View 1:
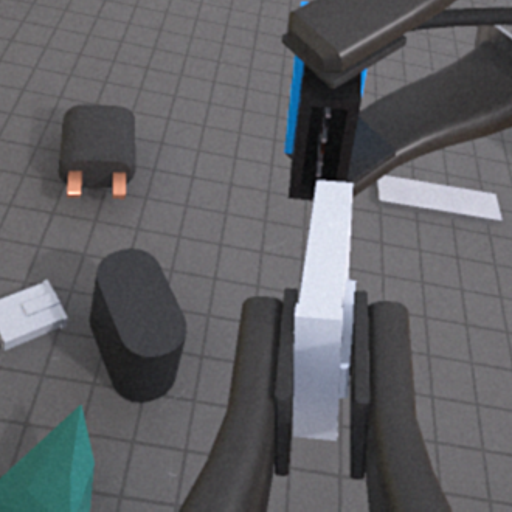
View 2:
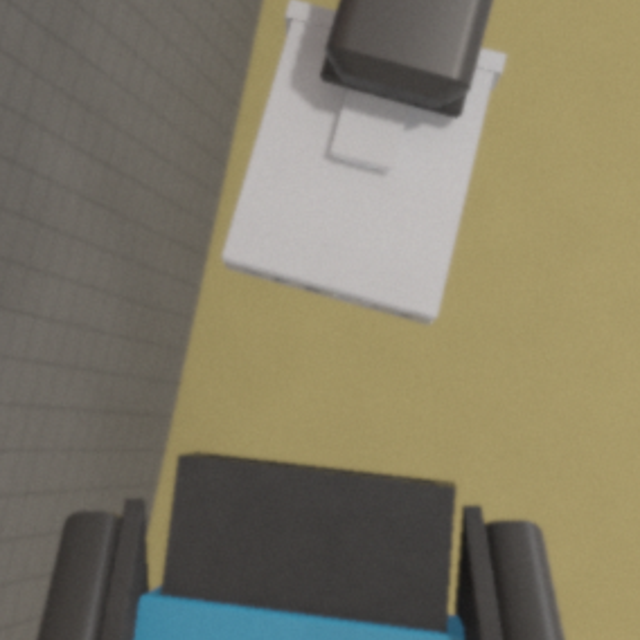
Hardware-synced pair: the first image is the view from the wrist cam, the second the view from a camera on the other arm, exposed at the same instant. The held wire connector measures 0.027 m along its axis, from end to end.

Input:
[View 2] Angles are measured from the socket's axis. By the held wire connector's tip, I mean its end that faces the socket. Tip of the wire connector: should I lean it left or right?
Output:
Right.
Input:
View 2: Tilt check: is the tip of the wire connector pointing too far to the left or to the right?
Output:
left
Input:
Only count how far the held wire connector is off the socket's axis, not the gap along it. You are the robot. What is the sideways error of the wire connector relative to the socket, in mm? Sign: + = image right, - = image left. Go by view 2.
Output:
-0.9 mm
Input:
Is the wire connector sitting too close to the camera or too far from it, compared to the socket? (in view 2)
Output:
Too close
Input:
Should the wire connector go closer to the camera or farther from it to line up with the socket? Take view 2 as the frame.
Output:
Farther
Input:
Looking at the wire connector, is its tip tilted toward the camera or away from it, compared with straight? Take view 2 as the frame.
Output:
toward
